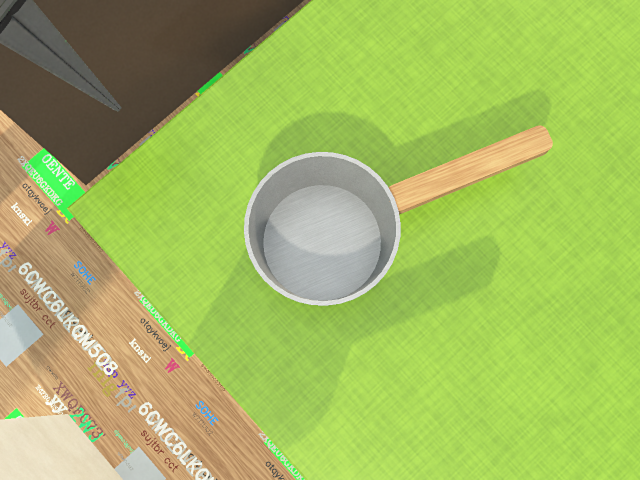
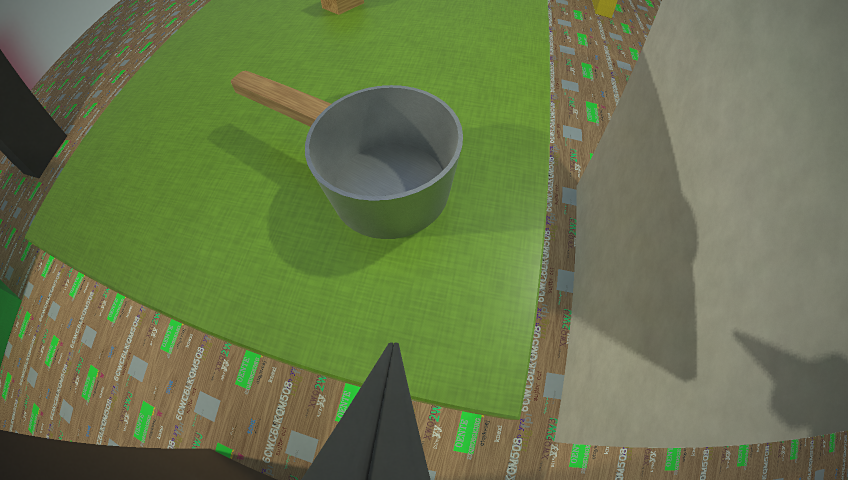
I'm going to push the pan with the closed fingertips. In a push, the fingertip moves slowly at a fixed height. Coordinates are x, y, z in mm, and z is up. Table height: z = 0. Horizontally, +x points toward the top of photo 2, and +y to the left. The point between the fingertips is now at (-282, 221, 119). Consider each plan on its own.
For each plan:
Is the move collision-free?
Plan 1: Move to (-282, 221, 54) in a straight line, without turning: Yes
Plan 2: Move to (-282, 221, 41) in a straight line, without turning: Yes
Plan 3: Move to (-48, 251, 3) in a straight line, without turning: No
